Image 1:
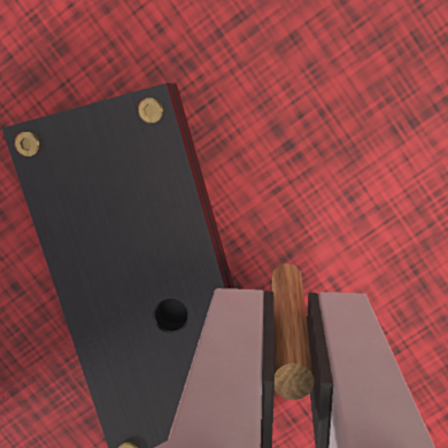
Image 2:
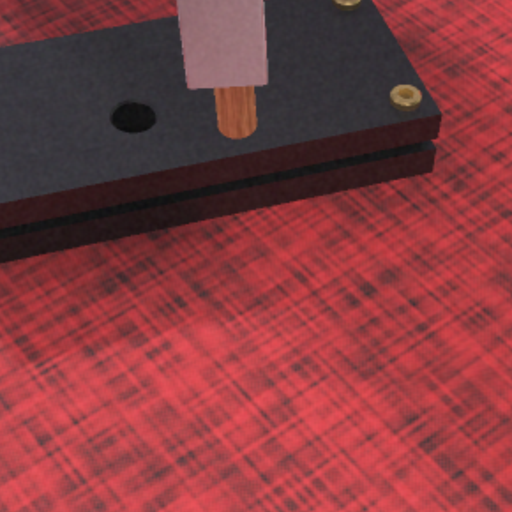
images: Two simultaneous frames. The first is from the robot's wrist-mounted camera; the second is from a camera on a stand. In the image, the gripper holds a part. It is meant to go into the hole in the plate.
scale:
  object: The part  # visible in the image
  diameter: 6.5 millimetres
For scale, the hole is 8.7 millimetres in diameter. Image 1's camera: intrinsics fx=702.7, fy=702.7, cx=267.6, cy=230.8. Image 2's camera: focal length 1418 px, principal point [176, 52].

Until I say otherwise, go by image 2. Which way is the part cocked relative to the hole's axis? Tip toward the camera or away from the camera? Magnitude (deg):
1.8 degrees away

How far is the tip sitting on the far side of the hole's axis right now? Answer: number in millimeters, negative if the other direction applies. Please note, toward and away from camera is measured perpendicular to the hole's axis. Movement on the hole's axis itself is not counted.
-30.3

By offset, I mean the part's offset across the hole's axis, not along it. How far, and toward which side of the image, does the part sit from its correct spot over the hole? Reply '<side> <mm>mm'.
right 18.6mm
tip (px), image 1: [286, 277]
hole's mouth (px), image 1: [170, 316]
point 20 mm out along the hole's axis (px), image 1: [156, 343]
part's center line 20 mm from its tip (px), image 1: [289, 314]
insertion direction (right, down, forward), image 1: [0.03, -0.20, 0.98]
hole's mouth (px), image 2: [133, 115]
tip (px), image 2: [237, 124]
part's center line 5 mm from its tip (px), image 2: [235, 103]
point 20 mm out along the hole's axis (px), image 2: [131, 37]
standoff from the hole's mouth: 26.6 mm
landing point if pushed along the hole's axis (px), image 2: [233, 232]
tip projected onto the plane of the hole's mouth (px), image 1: [287, 250]

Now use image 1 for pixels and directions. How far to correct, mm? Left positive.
23.6 mm

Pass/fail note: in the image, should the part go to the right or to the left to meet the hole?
To the left
